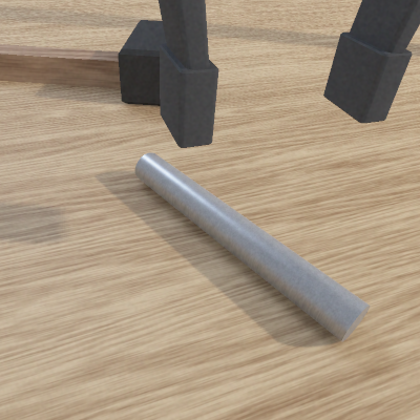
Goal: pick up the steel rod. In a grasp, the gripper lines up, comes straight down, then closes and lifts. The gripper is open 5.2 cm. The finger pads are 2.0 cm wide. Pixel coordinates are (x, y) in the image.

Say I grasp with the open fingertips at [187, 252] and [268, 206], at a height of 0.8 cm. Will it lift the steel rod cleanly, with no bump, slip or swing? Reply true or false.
true
